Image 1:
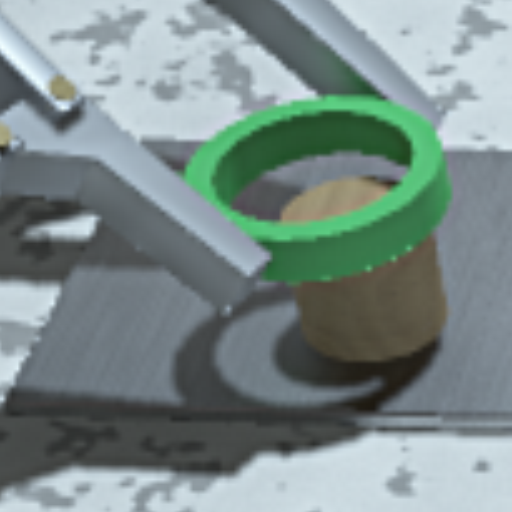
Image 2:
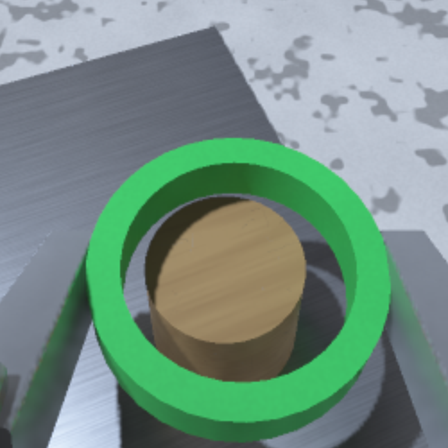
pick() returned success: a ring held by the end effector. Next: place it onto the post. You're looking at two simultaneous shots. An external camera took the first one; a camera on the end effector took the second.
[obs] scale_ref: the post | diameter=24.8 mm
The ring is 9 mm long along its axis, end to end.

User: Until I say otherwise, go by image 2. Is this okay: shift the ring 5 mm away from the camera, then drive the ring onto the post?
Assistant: Not yet. Swing the ring's back end 2.4 deg left, pivoting on its lower end. Then make that move, and guide it straight on.
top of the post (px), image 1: x=355, y=216
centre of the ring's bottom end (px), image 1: x=324, y=208
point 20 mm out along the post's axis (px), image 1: x=335, y=116
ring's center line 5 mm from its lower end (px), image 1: x=318, y=184
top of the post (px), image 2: x=225, y=264
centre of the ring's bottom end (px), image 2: x=235, y=289
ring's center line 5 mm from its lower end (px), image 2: x=237, y=273
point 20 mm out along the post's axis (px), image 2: x=225, y=191
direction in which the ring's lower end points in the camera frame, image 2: [-0.05, 0.66, 0.75]
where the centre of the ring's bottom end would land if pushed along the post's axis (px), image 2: x=235, y=292
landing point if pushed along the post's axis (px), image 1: x=326, y=215
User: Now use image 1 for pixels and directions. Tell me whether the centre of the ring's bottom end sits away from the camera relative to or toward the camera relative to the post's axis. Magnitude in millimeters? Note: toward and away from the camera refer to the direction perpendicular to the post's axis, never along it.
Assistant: away, 2 mm
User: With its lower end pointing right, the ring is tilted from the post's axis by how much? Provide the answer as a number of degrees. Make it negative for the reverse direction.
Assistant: 2.9
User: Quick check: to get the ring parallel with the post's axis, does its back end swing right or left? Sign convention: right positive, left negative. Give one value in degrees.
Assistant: 2.9
